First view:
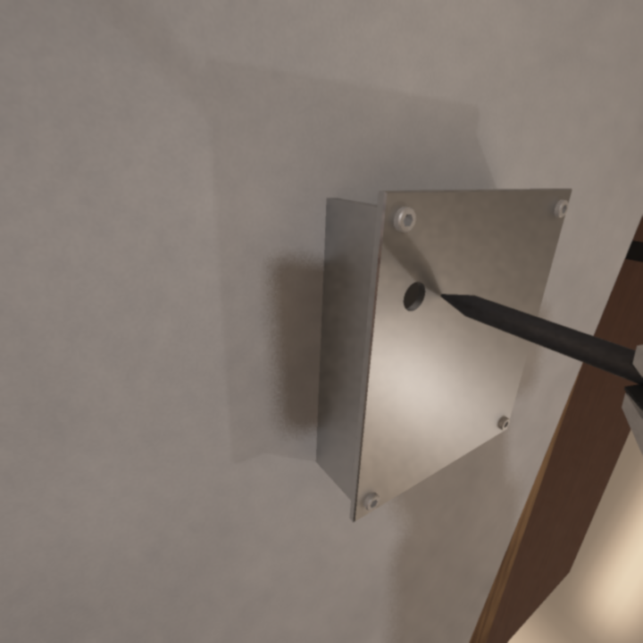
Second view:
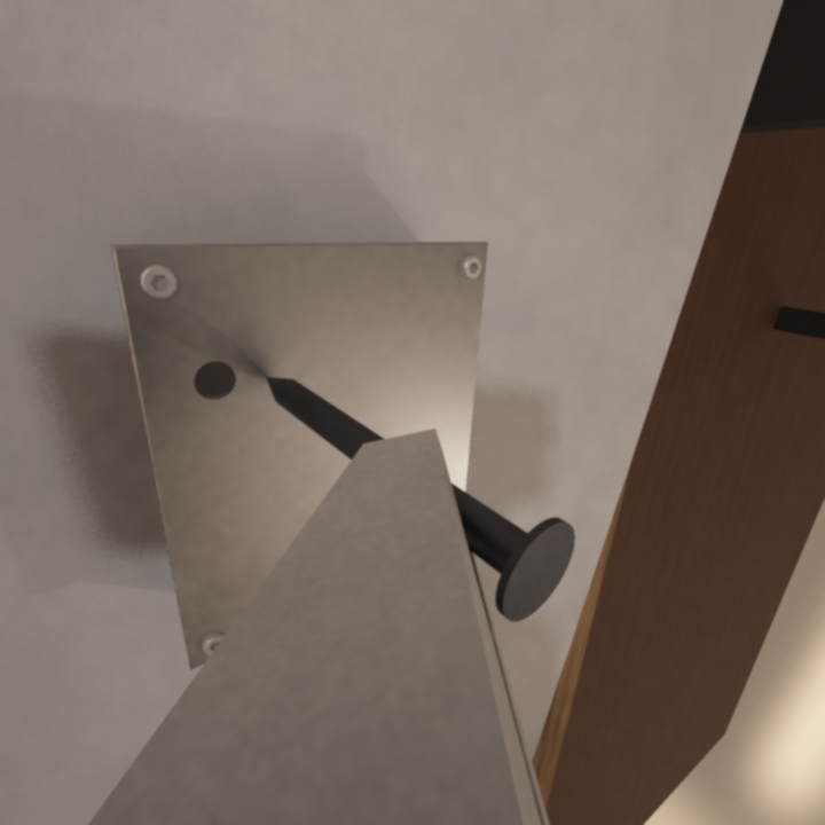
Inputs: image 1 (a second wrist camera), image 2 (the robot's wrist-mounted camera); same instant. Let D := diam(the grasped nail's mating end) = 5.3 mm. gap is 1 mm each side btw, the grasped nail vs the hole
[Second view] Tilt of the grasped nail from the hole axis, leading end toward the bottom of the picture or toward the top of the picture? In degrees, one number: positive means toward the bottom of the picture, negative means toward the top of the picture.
-2
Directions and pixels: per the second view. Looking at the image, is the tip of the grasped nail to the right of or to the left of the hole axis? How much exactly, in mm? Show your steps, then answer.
Leading end at (268, 379), hole at (215, 380)
Gap along the axis ≈ 0.2 mm
Pushed straight in, it lands at (268, 378)
Its miss has a component of 52.3 px right
Scale that way ≈ 5.48 px/mm
Offset = 52.3 / 5.48 = 9.5 mm
Answer: 9.5 mm right
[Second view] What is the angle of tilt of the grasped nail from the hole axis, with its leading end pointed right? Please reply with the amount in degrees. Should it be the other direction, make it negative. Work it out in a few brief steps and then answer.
Leading end at (268, 379)
50 mm back along its center line: (443, 503)
If it were straight, that would be at (416, 502)
The difference has a component of 30.3 px right
At about 7.22 px/mm, that's 30.3 / 7.22 = 4.2 mm
Its back end leans asin(4.2 / 50) = 5° that way, so its leading end points left
Answer: -5
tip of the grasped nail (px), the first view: (441, 295)
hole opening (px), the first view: (414, 296)
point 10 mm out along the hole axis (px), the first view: (449, 310)
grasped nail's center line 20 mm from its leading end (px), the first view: (520, 324)
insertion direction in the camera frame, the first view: [-0.58, -0.34, 0.74]
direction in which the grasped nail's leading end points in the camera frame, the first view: [-0.64, -0.35, 0.68]
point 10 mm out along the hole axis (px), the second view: (231, 398)
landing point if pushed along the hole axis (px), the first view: (440, 295)
